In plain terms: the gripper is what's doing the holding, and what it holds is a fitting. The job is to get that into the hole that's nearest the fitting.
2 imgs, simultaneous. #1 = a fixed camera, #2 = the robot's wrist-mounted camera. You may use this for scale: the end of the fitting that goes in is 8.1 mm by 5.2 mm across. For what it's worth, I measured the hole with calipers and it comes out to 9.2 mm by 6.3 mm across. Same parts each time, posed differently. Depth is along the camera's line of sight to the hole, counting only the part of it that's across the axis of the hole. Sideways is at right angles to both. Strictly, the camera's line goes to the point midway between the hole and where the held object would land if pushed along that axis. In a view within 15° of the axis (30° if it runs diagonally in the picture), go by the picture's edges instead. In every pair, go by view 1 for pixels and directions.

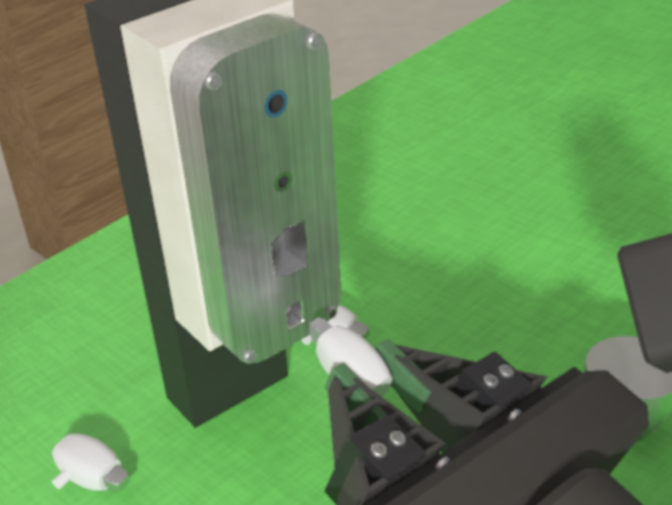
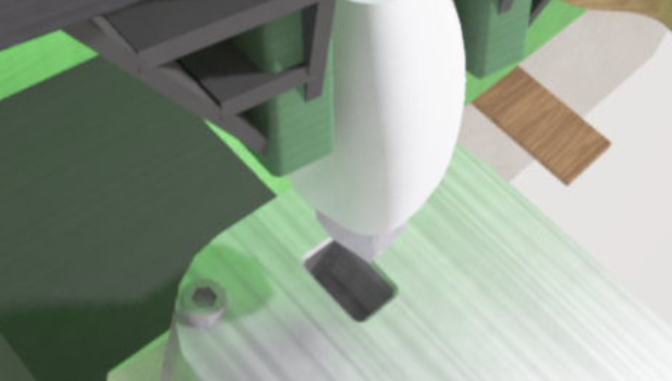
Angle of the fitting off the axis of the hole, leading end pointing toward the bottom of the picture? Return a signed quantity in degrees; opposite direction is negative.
-6
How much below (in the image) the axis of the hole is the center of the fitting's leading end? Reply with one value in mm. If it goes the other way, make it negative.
-1
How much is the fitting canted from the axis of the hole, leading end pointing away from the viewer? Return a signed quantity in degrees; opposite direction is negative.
-15
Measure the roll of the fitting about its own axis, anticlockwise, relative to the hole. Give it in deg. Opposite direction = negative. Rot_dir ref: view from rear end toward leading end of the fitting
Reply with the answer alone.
3
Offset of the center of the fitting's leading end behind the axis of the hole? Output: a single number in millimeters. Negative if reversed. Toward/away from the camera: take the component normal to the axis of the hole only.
1
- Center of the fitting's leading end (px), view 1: (313, 324)

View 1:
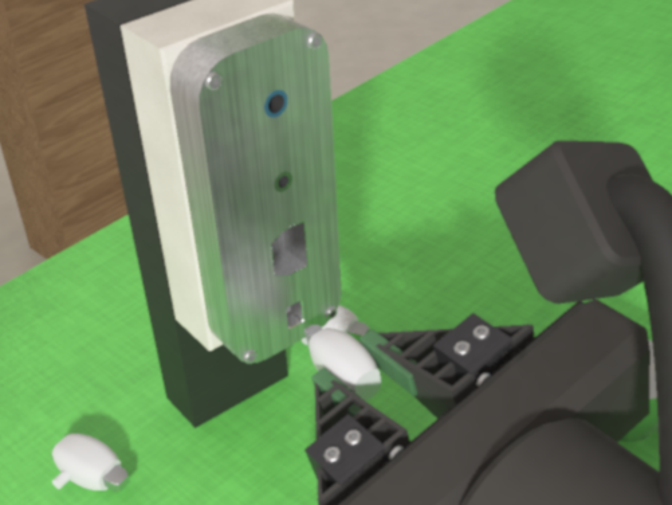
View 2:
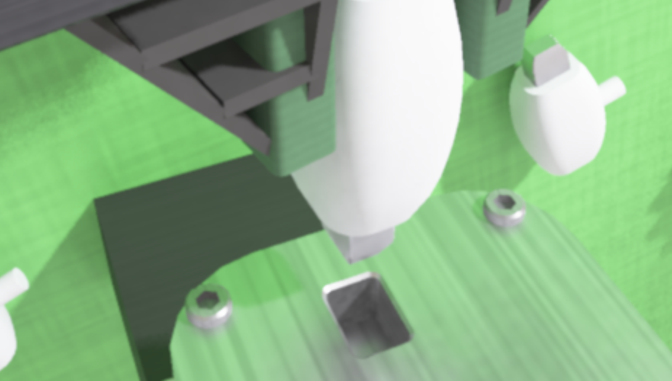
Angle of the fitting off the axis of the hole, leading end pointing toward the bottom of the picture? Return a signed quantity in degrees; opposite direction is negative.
-2
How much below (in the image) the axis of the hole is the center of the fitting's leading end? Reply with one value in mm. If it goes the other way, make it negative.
2
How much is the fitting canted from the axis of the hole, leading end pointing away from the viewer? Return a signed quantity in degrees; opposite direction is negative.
2
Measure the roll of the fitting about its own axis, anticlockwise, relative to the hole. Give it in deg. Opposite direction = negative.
5
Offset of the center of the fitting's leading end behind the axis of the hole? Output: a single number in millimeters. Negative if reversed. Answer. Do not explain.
3
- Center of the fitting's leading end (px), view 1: (309, 332)

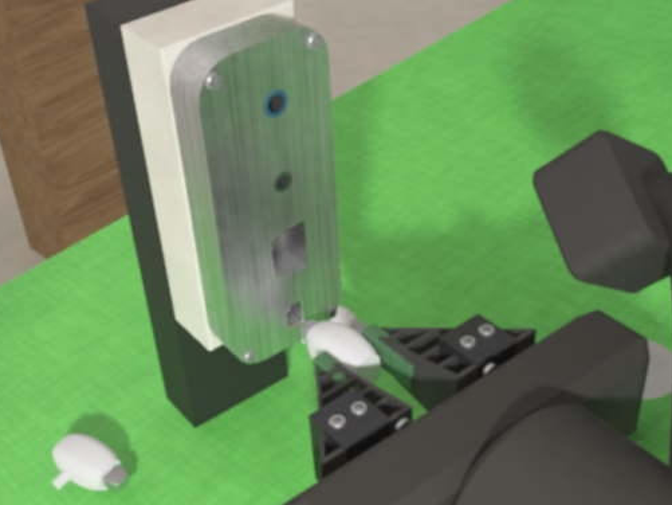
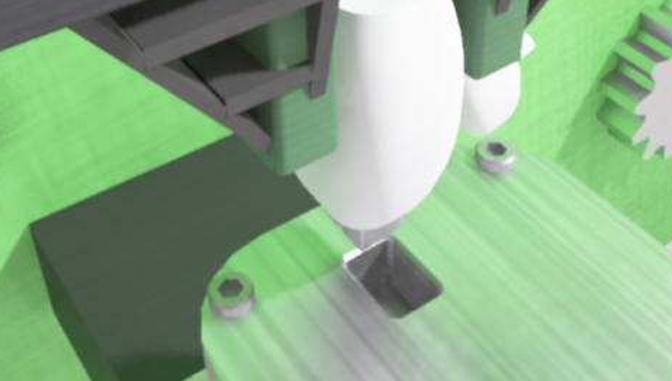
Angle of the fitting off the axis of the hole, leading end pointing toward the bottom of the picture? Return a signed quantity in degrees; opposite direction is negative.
4
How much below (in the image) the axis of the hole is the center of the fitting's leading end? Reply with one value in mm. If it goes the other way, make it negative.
2
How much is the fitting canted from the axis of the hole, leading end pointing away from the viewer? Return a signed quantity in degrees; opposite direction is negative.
2
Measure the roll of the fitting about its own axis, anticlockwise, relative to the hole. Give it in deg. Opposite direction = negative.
1
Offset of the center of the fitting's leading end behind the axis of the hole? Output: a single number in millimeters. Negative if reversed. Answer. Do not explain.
4
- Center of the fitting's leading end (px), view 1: (305, 328)
